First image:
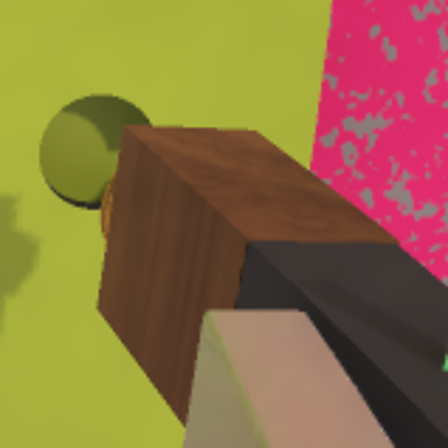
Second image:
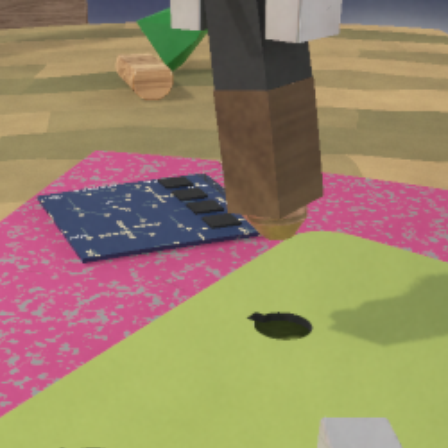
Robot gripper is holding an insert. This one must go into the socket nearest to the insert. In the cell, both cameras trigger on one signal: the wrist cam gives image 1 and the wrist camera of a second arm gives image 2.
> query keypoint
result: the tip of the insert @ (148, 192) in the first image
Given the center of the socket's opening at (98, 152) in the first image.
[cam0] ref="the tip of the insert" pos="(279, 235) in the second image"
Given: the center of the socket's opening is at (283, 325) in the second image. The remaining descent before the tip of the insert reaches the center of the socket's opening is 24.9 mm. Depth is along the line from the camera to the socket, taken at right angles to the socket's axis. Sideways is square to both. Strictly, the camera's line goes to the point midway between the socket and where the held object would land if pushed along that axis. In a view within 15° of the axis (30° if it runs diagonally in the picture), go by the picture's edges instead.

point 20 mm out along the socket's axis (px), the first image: (135, 218)
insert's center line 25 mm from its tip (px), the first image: (253, 298)
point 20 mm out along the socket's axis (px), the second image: (287, 249)
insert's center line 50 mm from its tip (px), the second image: (255, 10)
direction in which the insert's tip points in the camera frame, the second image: [0.15, 0.85, 0.51]
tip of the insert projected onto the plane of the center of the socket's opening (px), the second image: (273, 333)
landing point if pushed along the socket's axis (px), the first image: (100, 113)
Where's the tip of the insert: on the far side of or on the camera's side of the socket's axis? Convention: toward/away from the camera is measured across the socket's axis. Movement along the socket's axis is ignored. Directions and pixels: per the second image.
camera's side
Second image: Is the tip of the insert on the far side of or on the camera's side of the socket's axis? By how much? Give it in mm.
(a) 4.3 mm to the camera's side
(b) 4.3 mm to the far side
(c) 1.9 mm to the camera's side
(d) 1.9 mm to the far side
a
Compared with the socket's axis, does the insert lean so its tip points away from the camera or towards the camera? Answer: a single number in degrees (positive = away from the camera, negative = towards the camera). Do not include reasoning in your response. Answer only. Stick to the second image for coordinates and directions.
-3
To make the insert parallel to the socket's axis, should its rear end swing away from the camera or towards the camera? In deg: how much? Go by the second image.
towards, 3°
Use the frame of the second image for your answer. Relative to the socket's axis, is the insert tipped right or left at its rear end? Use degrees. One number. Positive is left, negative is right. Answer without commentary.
7
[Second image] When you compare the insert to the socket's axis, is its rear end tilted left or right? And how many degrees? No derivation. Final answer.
left, 7°
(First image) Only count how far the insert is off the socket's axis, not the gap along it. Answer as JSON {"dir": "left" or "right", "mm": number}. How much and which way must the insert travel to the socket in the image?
{"dir": "left", "mm": 2.5}
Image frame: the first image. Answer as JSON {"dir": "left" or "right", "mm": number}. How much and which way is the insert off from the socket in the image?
{"dir": "right", "mm": 2.5}
